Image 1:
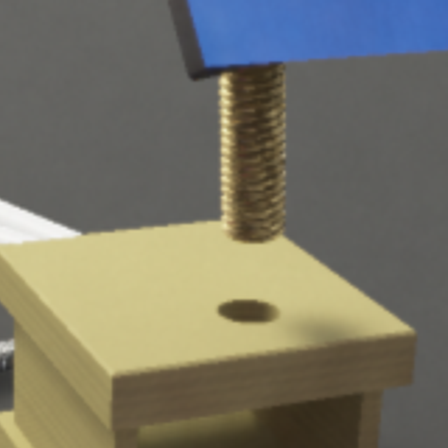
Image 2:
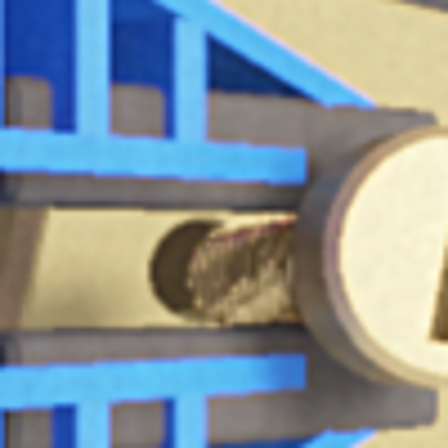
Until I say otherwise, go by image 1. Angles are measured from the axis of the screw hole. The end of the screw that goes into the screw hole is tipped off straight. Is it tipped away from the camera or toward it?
away
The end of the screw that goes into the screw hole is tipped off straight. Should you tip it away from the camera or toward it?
toward
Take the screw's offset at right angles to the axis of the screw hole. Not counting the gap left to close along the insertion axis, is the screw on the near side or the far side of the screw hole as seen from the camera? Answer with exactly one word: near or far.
near
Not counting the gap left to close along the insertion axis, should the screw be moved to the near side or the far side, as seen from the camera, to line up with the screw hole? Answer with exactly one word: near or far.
far
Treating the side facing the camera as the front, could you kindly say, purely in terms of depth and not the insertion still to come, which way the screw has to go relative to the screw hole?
Toward the back
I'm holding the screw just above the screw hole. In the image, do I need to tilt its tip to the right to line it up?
No
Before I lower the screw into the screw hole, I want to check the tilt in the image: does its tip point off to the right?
Yes
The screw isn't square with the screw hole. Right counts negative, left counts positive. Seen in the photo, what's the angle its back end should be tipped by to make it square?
-3°
